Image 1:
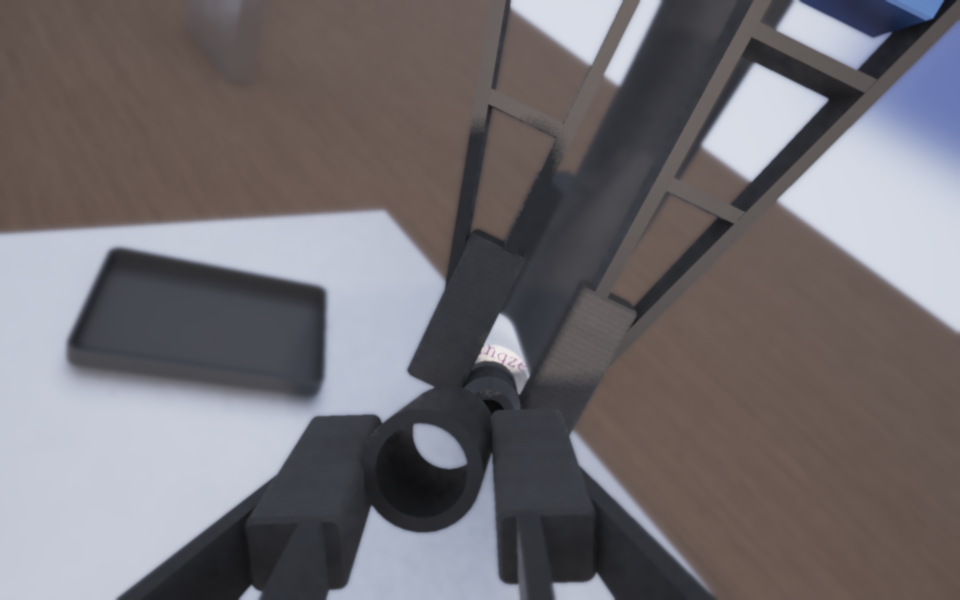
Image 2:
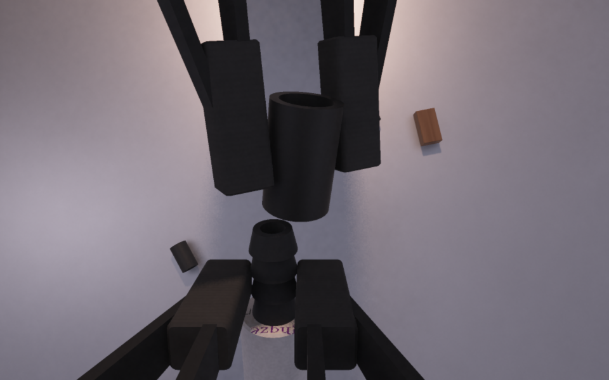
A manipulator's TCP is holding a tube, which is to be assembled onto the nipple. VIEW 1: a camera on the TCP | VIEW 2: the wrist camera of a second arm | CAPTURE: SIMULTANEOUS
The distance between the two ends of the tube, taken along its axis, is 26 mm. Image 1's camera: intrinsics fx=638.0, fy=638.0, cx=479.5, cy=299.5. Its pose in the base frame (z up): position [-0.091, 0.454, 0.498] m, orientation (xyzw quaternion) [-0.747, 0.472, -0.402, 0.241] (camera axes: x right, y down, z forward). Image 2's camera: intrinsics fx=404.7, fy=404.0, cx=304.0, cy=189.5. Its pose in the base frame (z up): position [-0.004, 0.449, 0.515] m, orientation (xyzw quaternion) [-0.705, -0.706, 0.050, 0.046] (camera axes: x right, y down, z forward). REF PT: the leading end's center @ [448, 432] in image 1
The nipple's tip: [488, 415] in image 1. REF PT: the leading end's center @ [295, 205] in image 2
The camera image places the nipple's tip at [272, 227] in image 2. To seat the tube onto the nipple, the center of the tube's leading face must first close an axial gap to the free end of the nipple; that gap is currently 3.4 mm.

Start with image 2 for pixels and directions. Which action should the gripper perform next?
Tilt the tube's back end 6 degrees left and 3 degrees away from the camera, pivoting on its leading end. Shift the tube 6 mm left and 5 mm toward the camera. Then push it straight on.
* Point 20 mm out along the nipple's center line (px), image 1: [488, 450]
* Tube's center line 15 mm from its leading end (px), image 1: [434, 452]
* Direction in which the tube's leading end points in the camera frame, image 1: [0.09, 0.01, 1.00]
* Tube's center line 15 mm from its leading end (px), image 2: [301, 147]
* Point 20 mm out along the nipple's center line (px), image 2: [269, 145]
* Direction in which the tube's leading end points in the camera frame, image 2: [-0.10, 0.90, 0.42]
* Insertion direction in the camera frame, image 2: [0.00, 0.92, 0.38]
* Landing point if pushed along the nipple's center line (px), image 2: [295, 218]
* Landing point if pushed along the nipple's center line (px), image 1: [449, 427]

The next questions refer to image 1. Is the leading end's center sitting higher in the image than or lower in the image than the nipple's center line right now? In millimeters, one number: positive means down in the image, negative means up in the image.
2

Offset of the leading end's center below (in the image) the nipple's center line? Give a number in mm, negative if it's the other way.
2
